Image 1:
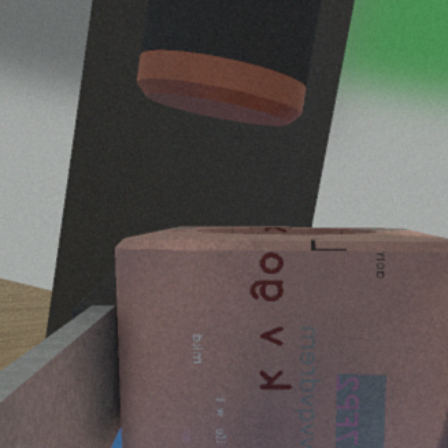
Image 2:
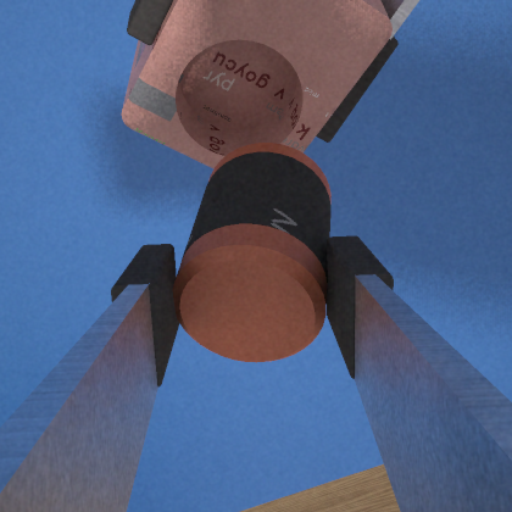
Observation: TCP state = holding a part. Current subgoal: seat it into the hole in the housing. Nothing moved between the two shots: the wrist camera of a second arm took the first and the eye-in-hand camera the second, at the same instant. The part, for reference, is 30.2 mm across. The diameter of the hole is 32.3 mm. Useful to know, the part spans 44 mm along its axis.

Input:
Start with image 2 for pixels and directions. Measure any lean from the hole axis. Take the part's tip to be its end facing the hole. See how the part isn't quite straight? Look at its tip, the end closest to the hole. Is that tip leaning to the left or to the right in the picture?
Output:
Right
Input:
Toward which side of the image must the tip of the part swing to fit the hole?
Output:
Left
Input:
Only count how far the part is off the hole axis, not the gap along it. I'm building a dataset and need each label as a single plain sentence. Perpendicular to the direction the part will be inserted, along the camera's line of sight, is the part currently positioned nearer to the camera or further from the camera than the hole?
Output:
It is positioned further from the camera.
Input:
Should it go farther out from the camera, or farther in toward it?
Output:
Farther in toward the camera, 13.6 mm.
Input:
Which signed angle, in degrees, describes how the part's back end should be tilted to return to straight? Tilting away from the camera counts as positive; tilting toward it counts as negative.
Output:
+5°
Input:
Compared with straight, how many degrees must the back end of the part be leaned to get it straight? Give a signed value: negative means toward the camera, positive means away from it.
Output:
+5°
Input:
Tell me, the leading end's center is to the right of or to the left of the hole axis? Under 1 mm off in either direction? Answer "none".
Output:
Right
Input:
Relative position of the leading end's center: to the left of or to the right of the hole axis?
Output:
Right
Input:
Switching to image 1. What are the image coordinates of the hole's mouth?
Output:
(286, 230)
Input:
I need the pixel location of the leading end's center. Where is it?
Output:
(218, 110)
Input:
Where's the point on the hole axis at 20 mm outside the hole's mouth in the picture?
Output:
(287, 114)
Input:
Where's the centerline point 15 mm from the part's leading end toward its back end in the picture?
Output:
(231, 25)
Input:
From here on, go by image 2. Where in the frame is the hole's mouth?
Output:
(239, 102)
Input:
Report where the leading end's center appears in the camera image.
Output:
(269, 195)
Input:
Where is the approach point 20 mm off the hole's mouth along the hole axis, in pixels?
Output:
(240, 145)
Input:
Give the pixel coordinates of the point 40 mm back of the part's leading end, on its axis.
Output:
(249, 301)
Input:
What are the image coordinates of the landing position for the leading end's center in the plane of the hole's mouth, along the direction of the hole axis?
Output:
(265, 147)
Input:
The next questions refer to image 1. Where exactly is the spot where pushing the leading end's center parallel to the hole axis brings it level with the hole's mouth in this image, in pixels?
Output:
(219, 228)
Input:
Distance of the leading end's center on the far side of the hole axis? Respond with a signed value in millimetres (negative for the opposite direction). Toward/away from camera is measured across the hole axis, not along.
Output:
8.5
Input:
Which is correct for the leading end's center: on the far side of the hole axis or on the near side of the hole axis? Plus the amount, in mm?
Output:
Far side, 8.5 mm
